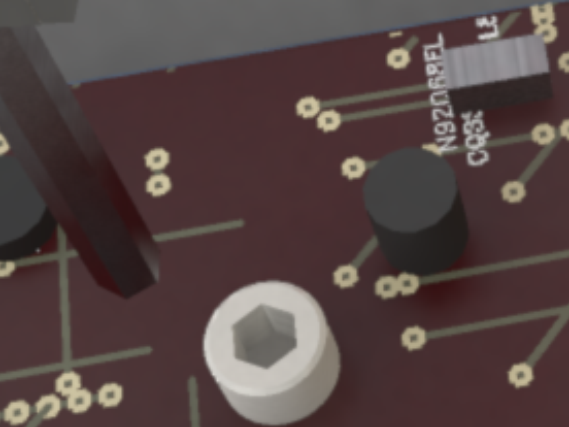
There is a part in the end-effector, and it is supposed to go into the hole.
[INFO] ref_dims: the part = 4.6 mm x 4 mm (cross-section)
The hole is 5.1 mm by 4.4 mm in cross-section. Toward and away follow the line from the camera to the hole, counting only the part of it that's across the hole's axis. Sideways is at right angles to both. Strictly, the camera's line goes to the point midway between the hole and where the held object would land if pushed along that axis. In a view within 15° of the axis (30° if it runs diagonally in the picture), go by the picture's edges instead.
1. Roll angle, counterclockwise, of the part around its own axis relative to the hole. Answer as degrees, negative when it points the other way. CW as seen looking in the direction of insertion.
-7.9
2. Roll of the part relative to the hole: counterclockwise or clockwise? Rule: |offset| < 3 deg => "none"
clockwise
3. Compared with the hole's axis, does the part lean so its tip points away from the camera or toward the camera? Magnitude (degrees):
0.0 deg
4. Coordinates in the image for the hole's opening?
(264, 336)
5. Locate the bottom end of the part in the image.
(130, 269)
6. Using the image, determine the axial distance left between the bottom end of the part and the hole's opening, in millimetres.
12.6 mm
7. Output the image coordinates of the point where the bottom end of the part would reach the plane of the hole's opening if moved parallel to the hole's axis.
(170, 337)
